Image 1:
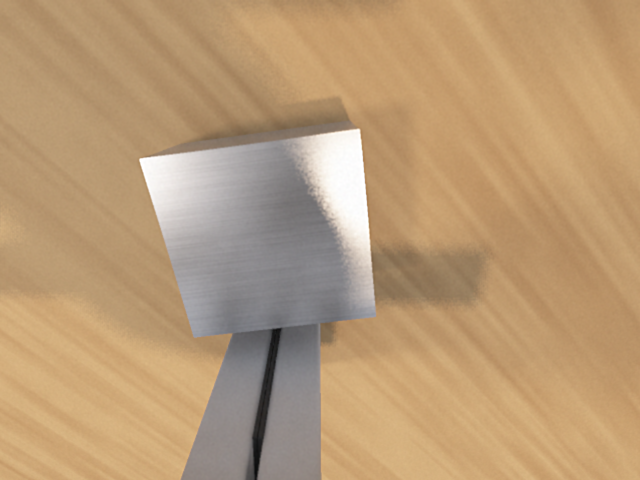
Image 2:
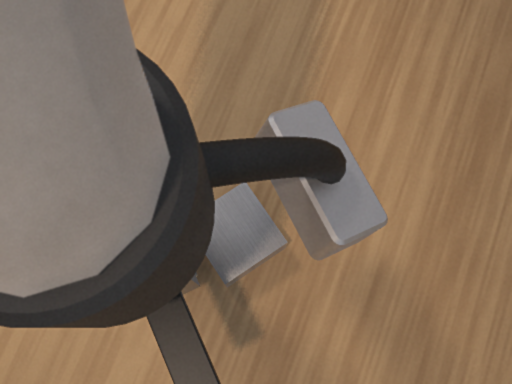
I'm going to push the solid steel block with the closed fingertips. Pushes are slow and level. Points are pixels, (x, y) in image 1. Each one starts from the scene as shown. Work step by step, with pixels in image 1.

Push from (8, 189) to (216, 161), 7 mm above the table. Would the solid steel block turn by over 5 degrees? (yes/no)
Center of mass: (273, 226)
Looking along the push, its line passes 16 mm left of the center of mass.
Pushing on the left turns it clockwise.
Answer: yes

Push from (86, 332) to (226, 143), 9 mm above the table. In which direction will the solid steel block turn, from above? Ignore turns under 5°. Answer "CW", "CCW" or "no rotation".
Center of mass: (273, 226)
Looking along the push, its line passes 20 mm left of the center of mass.
Pushing on the left turns it clockwise.
Answer: CW
